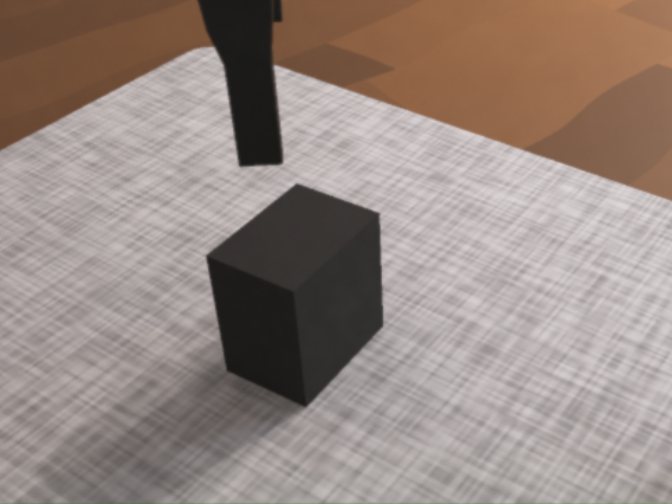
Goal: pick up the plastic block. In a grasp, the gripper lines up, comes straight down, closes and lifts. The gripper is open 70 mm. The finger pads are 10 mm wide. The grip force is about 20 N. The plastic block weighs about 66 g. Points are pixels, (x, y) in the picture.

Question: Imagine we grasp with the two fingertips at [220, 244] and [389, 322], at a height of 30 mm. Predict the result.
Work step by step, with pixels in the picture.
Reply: Way in: clear.
The fingers overlap it by 19 mm from their tips.
Width at the pads: 32 mm
Once gripped, the pads press on it head-on.
Weight: about 66 g
Center of mass: [301, 293], 1 mm horizontally from the middle of where it's gripped
The pads can hold that.
Answer: It's held firmly, and lifts cleanly.
